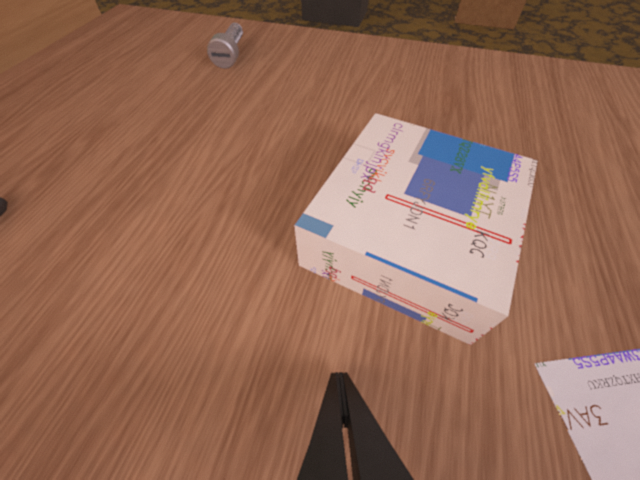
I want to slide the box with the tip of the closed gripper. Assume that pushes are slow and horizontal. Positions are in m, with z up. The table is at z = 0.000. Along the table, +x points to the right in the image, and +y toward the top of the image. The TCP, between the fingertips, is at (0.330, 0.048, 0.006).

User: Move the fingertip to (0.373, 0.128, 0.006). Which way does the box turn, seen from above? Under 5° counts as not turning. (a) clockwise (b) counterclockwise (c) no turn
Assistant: c

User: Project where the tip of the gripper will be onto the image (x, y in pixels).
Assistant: (401, 246)

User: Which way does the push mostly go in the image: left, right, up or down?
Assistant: up

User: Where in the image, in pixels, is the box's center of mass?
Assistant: (416, 213)

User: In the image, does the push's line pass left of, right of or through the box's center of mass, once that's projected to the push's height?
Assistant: Through it

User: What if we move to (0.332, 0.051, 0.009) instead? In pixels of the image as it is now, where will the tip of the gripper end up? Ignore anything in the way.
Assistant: (342, 370)

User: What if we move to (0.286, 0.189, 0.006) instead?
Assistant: (274, 180)

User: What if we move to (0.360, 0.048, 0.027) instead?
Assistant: (407, 367)

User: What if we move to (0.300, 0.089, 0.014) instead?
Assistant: (282, 296)

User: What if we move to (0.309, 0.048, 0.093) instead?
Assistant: (276, 308)
